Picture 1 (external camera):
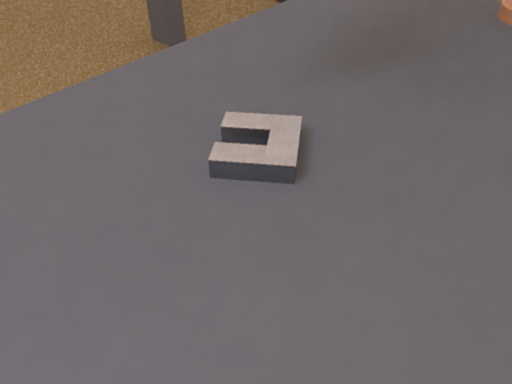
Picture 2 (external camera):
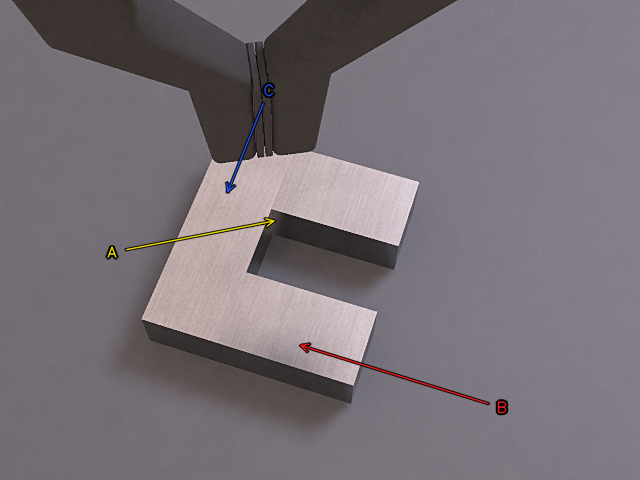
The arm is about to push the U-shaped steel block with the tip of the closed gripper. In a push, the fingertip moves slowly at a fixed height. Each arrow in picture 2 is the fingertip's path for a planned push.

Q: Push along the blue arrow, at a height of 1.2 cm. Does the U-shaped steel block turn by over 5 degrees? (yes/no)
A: yes

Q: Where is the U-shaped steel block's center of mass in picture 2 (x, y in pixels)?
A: (276, 257)
